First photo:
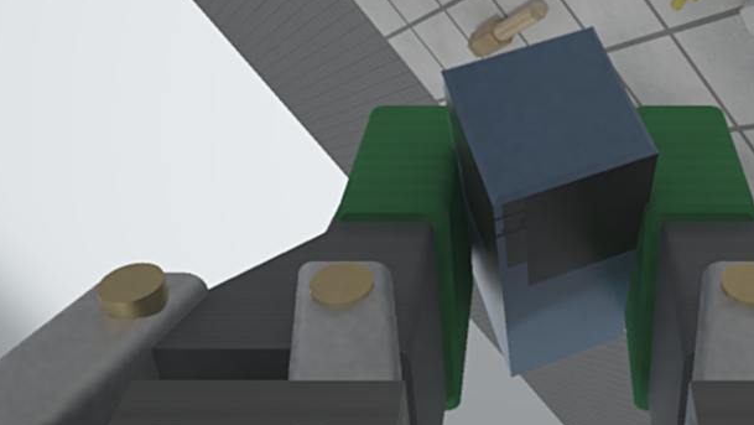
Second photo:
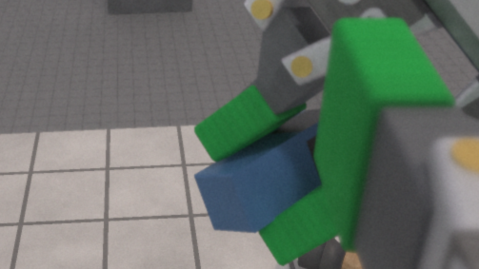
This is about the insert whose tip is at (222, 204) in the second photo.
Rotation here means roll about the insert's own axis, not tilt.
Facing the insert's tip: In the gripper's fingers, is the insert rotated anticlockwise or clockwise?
Clockwise
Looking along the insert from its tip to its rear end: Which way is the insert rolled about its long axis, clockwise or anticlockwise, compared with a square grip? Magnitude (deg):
Clockwise, 20.6 degrees
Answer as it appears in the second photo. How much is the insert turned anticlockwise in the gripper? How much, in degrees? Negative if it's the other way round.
-20.6
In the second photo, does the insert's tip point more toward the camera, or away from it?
Toward
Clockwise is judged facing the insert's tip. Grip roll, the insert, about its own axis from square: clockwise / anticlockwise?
Clockwise
